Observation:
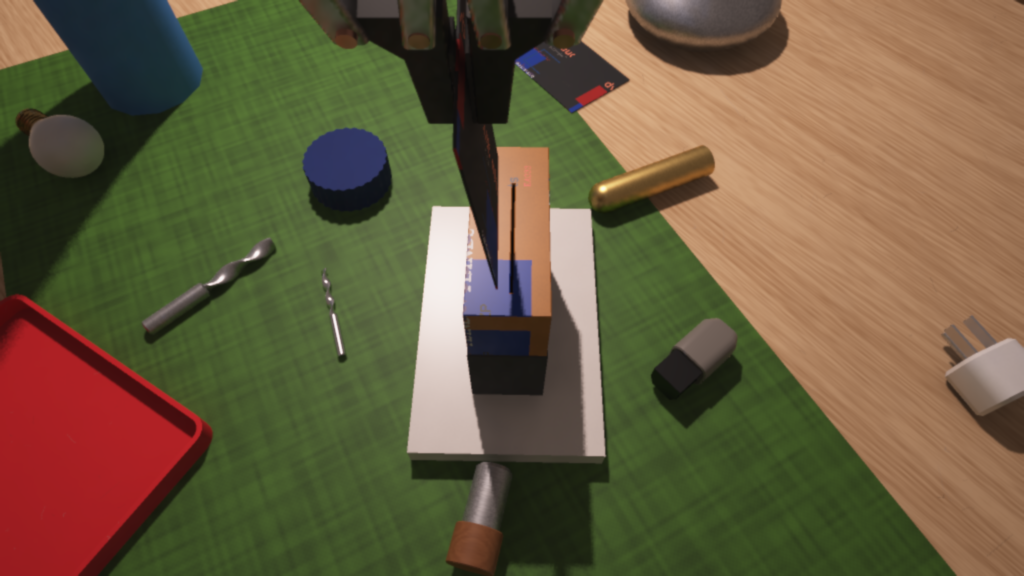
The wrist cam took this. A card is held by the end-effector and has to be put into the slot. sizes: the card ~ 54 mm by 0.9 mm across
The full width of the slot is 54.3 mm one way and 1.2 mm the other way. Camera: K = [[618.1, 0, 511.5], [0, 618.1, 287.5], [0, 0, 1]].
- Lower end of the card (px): (497, 220)
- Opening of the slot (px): (512, 235)
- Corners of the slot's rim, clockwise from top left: (512, 185), (515, 185), (513, 290), (509, 290)
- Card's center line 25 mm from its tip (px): (488, 184)
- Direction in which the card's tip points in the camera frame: [0.09, 0.36, 0.93]
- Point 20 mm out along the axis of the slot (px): (512, 204)
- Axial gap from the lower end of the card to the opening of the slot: 26 mm
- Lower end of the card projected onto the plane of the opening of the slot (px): (498, 259)
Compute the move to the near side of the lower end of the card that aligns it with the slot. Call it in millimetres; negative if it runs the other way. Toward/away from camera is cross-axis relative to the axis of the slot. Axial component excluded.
-12
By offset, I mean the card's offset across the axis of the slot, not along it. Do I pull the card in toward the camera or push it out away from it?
Push it out away from the camera, 12 mm.
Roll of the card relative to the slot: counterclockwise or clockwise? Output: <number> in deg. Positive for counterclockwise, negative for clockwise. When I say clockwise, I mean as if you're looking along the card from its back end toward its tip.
+1
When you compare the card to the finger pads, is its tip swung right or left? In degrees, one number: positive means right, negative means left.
+5
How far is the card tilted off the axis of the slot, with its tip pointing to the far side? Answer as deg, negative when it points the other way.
+9
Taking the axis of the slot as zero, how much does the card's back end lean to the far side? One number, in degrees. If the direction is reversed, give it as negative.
-9
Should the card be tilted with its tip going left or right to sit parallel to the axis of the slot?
Left
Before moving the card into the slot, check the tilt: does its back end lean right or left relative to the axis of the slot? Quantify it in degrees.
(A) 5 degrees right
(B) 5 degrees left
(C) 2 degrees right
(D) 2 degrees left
B
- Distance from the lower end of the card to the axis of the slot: 13 mm
